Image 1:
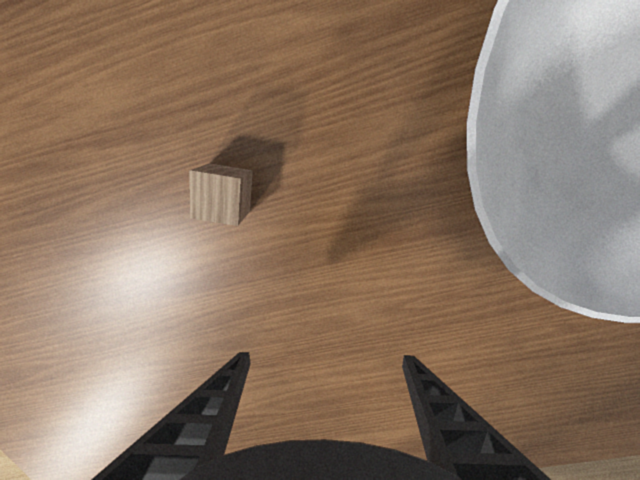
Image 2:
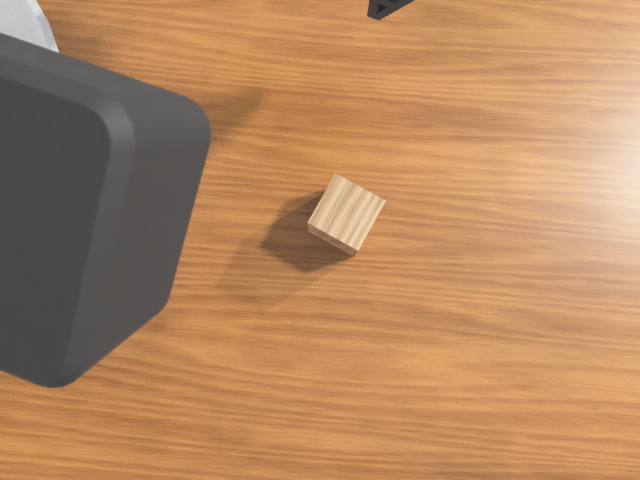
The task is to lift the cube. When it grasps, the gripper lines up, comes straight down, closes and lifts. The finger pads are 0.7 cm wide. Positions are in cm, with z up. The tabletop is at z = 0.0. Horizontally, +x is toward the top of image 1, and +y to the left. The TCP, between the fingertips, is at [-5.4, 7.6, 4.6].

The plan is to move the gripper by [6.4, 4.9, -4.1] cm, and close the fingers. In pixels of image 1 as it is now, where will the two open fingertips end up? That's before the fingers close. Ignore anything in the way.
[159, 191] and [294, 192]

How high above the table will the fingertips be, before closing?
0.5 cm

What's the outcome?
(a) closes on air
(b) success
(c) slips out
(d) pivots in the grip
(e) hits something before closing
b
